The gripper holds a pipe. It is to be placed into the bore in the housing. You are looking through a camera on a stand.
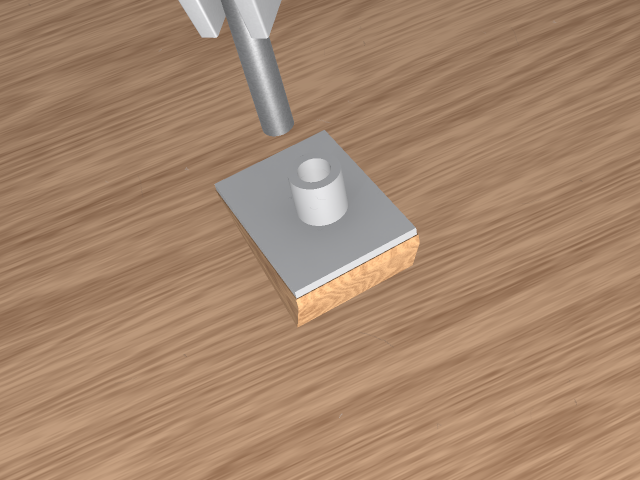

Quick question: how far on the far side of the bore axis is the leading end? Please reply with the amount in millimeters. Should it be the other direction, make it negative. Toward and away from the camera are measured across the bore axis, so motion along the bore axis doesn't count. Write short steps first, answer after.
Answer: Leading end at [278, 125], bore at [314, 170]
Gap along the axis ≈ 4.2 mm
Pushed straight in, it lands at [280, 133]
Its miss has a component of 42.9 px further from the camera
Scale that way ≈ 1.84 px/mm
Offset = 42.9 / 1.84 = 23.3 mm
Answer: +23.3
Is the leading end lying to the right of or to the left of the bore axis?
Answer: Left
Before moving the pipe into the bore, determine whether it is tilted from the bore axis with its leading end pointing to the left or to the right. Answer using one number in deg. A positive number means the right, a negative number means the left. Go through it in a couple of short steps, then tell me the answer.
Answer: Leading end at [278, 125]
30 mm back along its center line: [257, 59]
If it were straight, that would be at [261, 59]
The difference has a component of 3.9 px to the left
At about 2.91 px/mm, that's 3.9 / 2.91 = 1.3 mm
Its back end leans asin(1.3 / 30) = 2° that way, so its leading end points to the right
Answer: +2
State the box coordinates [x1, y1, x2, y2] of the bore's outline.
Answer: [297, 158, 330, 182]
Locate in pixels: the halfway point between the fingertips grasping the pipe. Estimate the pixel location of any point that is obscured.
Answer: [242, 14]
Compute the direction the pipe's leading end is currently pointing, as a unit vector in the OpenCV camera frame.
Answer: [0.20, 0.68, 0.71]
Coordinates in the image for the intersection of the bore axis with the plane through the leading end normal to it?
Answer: [312, 161]
